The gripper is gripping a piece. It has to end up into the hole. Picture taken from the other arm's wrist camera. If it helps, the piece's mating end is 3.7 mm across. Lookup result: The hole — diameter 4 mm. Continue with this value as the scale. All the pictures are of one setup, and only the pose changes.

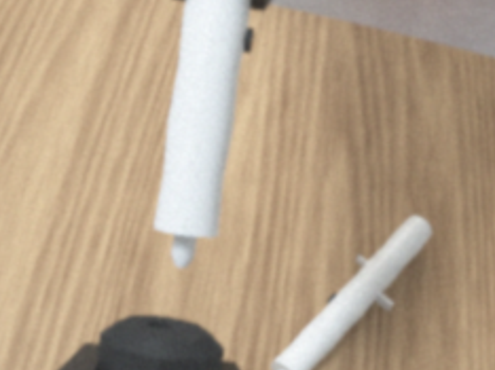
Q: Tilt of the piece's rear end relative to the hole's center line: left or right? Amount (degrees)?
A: 0.0 degrees
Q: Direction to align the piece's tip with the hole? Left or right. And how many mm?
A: 2 mm left
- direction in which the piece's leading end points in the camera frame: [-0.14, 0.98, 0.11]

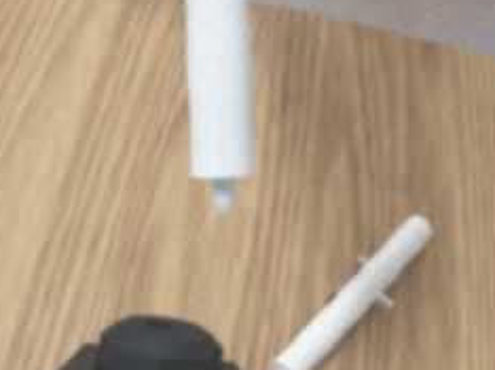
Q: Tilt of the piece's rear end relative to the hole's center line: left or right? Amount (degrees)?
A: 10.1 degrees left
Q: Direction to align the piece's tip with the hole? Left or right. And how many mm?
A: 8 mm left
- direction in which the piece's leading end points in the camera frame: [0.03, 0.99, 0.15]

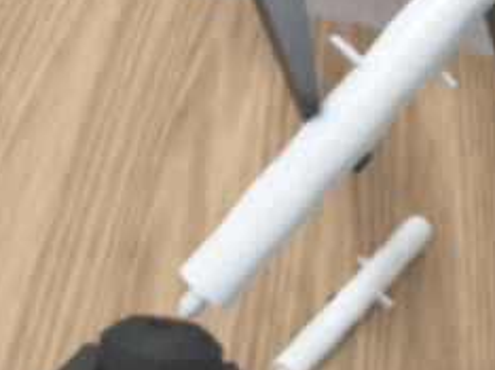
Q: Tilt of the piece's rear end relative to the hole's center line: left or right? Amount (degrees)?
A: 31.8 degrees right
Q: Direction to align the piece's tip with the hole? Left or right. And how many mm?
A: 3 mm left
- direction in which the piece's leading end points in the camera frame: [-0.64, 0.75, 0.16]

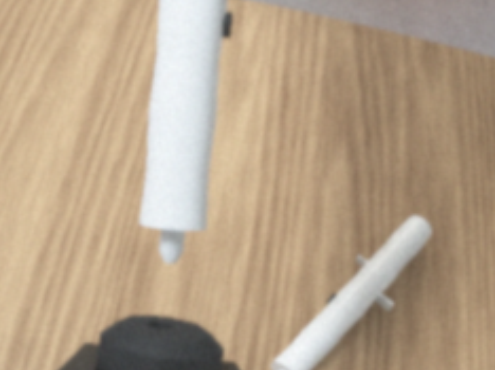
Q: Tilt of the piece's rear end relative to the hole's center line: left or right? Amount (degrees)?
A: 2.8 degrees left
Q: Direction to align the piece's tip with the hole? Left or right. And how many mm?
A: 0 mm
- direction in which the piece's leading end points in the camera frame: [-0.09, 0.99, 0.11]

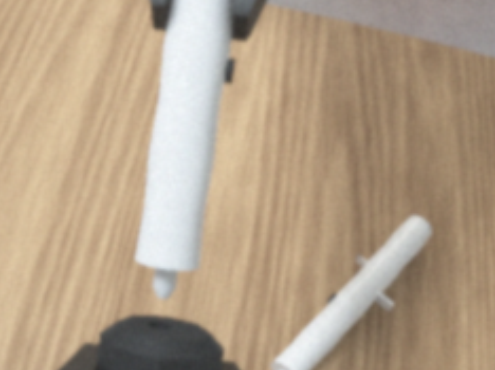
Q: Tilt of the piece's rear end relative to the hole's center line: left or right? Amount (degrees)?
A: 0.0 degrees
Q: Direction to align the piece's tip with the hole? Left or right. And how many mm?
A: 0 mm
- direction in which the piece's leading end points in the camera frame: [-0.14, 0.98, 0.14]

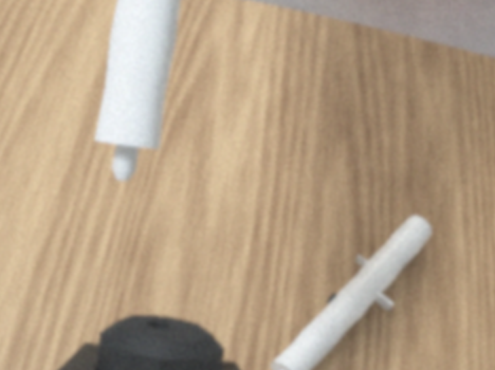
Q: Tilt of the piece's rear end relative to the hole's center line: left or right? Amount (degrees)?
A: 0.5 degrees right
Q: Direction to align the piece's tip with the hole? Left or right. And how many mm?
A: 9 mm right
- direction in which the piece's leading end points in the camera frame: [-0.15, 0.98, 0.10]

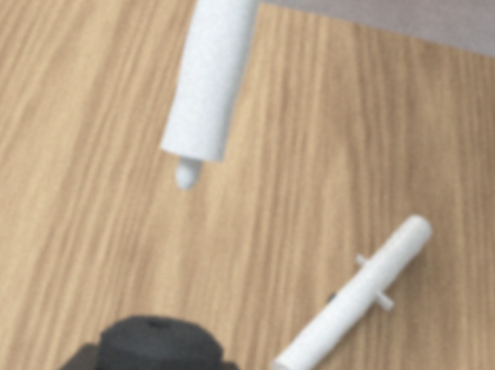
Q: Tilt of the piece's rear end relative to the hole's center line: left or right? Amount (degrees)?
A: 5.3 degrees right
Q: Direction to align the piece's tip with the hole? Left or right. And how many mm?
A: 1 mm left
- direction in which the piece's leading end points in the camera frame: [-0.23, 0.96, 0.18]

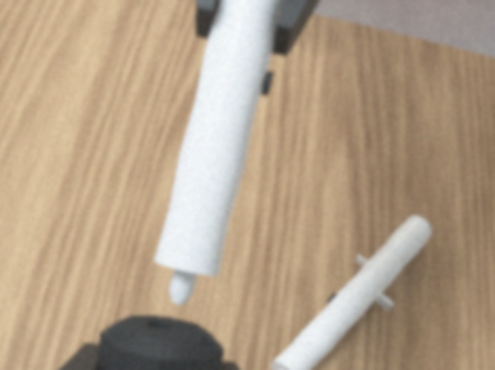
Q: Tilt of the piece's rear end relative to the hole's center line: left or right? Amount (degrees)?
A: 5.7 degrees right
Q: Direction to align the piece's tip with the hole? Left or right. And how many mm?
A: 2 mm left
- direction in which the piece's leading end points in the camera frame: [-0.23, 0.97, 0.03]
